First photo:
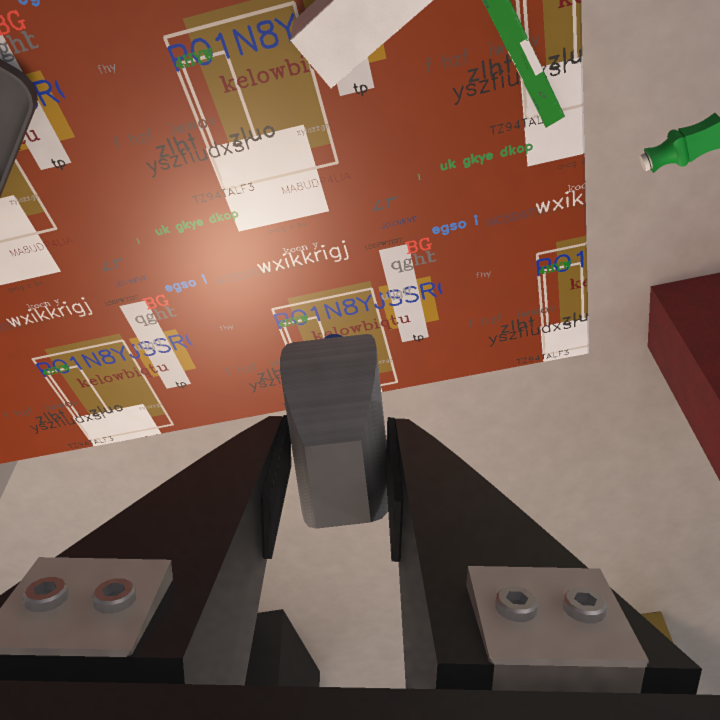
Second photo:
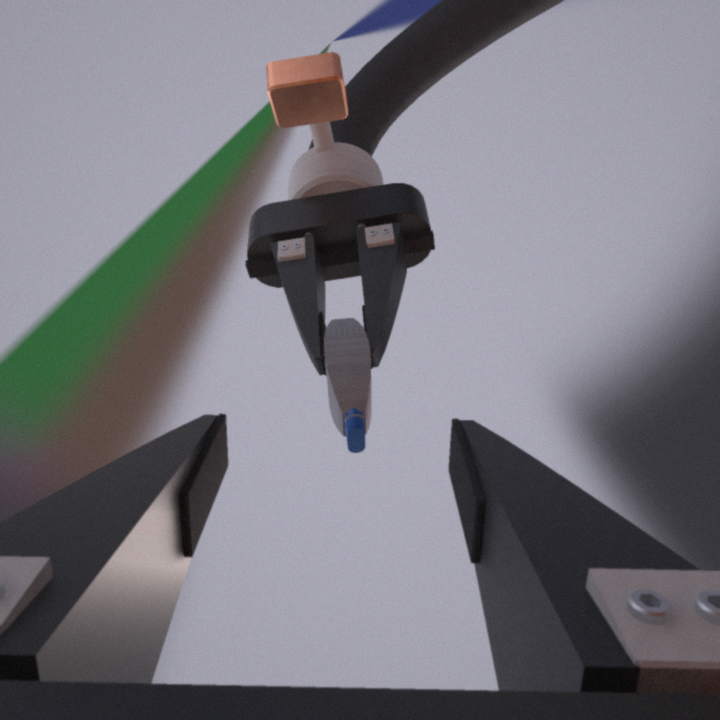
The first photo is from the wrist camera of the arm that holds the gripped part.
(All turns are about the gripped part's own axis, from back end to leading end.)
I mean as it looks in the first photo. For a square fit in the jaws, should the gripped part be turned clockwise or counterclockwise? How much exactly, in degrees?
7.3° clockwise
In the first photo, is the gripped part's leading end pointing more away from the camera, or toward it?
away
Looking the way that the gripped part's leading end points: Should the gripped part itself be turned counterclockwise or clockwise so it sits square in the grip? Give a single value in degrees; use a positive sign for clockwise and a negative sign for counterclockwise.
7.3
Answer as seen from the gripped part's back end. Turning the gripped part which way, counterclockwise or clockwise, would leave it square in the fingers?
clockwise
